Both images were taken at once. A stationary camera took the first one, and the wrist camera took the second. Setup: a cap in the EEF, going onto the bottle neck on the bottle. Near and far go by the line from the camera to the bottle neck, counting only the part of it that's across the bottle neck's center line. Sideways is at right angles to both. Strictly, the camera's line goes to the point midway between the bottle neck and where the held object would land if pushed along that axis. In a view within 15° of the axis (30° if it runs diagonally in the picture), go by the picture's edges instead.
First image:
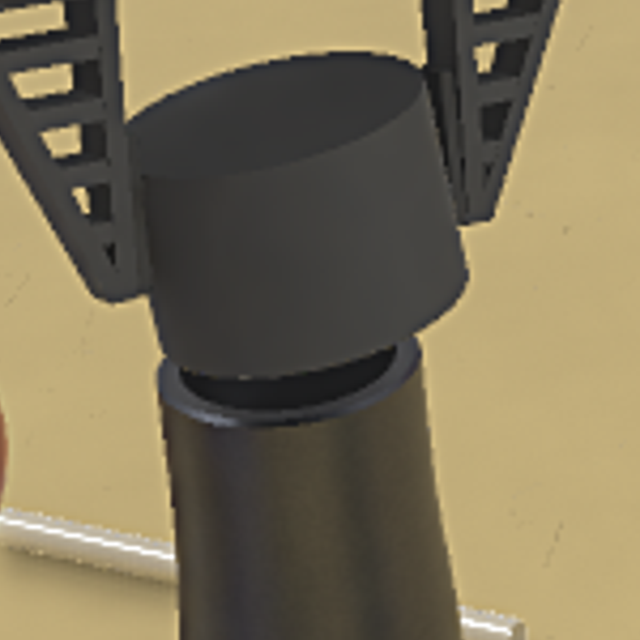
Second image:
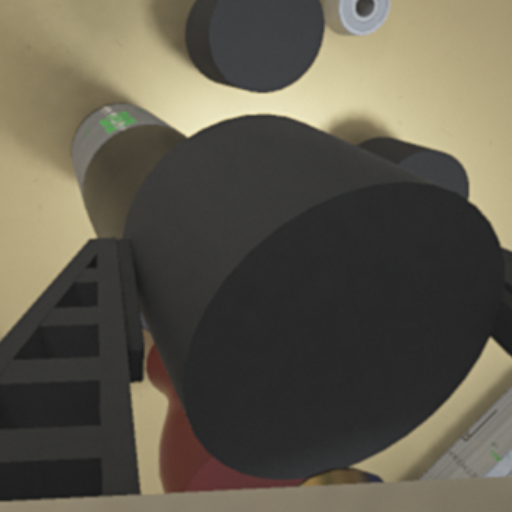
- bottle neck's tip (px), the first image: (287, 358)
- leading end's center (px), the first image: (314, 308)
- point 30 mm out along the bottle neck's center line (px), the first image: (264, 159)
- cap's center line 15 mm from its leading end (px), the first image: (289, 205)
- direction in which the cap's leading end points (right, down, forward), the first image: [0.22, 0.94, 0.25]
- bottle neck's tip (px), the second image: (205, 266)
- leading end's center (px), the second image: (241, 233)
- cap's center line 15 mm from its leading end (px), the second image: (290, 283)
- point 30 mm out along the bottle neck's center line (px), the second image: (275, 361)
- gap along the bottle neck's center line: 12.9 mm
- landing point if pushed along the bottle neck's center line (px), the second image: (214, 207)
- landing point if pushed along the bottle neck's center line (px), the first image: (324, 394)
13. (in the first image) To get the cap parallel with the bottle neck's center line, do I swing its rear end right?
yes
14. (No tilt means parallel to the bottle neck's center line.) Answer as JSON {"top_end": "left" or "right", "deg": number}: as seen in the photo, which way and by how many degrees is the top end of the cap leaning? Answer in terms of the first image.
{"top_end": "left", "deg": 6}
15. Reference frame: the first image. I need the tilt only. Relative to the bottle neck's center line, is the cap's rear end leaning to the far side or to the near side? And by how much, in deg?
far side, 4°
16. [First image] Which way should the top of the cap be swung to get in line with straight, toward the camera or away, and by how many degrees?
Toward the camera, 4°
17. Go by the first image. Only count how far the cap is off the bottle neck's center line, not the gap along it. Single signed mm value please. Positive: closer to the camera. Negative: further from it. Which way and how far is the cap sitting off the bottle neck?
11.9
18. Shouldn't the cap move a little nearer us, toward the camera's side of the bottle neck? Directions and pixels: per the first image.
No
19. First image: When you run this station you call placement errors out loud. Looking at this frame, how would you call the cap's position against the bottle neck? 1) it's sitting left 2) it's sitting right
2
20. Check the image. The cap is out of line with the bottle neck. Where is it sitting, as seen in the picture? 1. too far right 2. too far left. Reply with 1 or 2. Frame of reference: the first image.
1
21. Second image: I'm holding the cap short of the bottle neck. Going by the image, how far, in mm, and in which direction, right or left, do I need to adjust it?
9.2 mm, left
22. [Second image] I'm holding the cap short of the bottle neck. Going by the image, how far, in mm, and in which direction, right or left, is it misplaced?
9.2 mm, right
